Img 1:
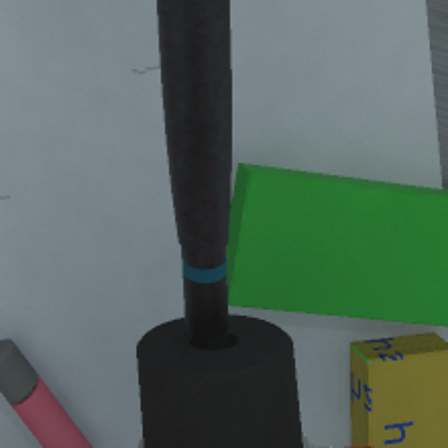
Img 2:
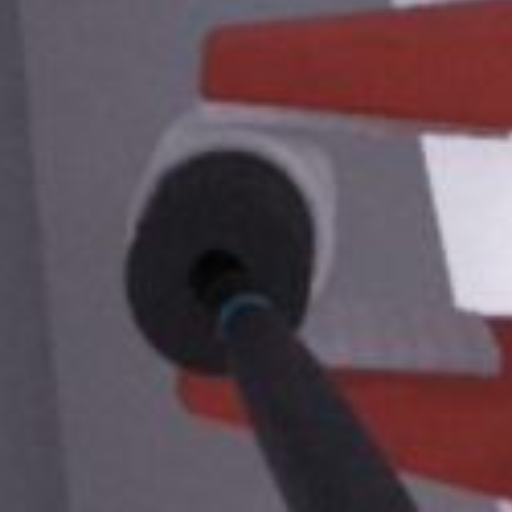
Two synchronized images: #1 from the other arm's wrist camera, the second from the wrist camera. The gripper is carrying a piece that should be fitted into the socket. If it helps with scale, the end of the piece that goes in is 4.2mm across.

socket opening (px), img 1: (213, 340)
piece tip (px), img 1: (207, 325)
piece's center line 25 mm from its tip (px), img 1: (196, 75)
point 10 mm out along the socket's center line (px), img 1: (204, 234)
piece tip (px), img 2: (230, 296)
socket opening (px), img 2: (217, 280)
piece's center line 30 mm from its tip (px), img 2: (328, 468)
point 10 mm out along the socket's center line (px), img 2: (205, 327)
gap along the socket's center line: 2 mm
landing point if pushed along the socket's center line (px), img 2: (232, 288)
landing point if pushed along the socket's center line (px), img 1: (208, 345)

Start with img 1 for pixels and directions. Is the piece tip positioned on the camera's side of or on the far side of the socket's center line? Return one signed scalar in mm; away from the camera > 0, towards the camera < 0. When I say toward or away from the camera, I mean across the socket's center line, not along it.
-1

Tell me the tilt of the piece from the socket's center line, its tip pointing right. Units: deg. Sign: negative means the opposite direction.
-2

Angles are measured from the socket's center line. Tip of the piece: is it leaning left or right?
Left.

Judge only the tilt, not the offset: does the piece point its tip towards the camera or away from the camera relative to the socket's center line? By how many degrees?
away, 16°

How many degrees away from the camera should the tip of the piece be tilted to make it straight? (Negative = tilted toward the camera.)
-16°

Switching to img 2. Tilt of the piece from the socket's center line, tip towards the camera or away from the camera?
away

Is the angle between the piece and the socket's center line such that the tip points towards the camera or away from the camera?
away
